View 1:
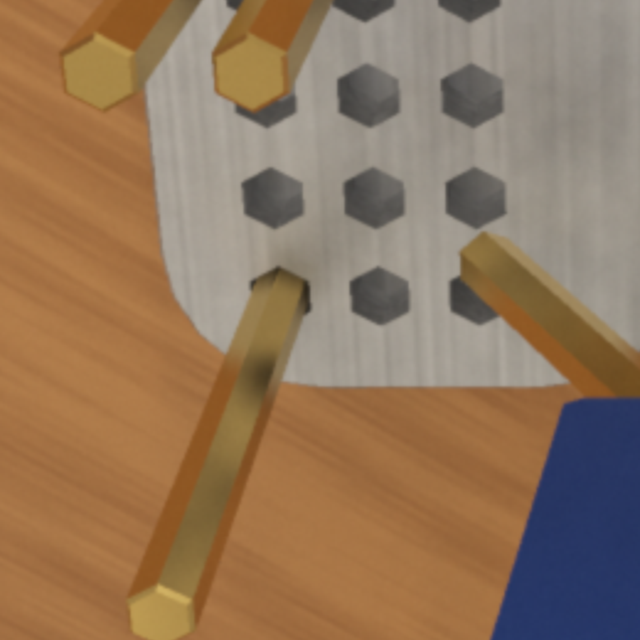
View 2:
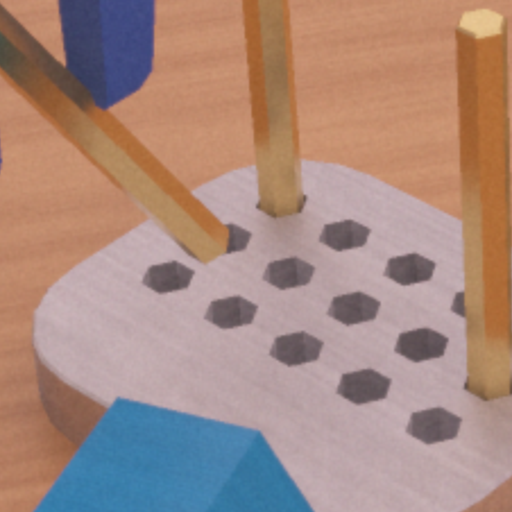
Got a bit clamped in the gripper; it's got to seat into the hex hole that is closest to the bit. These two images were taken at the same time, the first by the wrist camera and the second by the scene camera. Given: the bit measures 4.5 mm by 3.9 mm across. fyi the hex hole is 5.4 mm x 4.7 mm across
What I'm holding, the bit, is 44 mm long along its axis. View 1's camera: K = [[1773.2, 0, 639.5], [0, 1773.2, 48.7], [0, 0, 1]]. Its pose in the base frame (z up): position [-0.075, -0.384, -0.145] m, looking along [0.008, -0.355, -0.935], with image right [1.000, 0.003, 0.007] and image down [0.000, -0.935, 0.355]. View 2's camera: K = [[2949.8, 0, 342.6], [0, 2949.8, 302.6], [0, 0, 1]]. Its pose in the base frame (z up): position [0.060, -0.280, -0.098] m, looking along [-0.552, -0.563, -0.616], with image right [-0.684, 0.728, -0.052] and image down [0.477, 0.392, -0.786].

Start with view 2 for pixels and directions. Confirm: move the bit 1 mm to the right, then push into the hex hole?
Not yet. Swing the bit's tail end 24 degrees to the right and 21 degrees further from the camera, pivoting on its leading end. Then make that move, and slide it straight in.
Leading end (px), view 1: (482, 256)
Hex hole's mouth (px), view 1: (475, 198)
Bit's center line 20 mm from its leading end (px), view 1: (624, 386)
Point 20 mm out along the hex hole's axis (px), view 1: (452, 327)
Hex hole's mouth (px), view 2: (231, 312)
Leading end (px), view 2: (210, 244)
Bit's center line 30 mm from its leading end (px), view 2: (48, 86)
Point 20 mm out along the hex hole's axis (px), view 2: (214, 139)
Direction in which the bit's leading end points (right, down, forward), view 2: [0.42, 0.43, 0.80]
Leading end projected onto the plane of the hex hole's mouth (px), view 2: (217, 315)
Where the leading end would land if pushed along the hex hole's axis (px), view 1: (490, 206)
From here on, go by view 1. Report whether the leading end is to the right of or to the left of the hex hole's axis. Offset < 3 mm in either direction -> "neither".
neither
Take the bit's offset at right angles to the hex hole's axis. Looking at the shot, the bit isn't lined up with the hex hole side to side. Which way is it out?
Right
